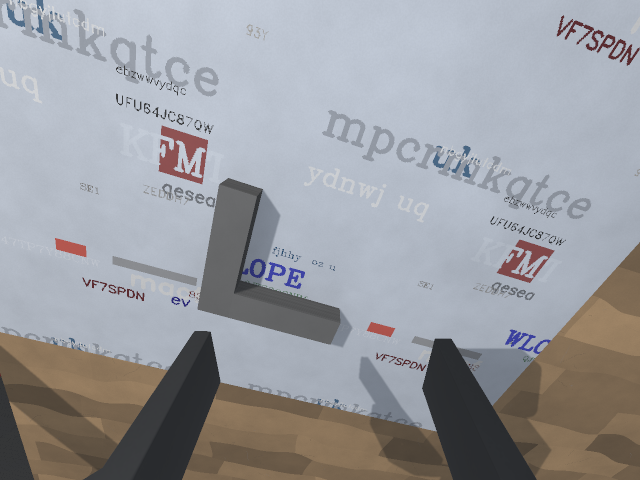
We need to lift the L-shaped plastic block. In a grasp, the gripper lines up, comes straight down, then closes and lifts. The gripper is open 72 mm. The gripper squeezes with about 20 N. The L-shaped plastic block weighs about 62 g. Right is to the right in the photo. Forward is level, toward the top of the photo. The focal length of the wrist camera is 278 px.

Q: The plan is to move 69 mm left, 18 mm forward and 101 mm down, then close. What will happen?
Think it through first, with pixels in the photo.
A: Open fingertips: (162, 210) and (273, 213)
Their height above the table: 8 mm
Way in: clear.
The fingers overlap it by 9 mm from their tips.
Width at the pads: 26 mm
Once gripped, the pads press on it head-on.
Weight: about 62 g
Center of mass: (255, 281), 53 mm horizontally from the middle of where it's gripped
The pads can hold that.
Answer: It's held firmly, and lifts cleanly.
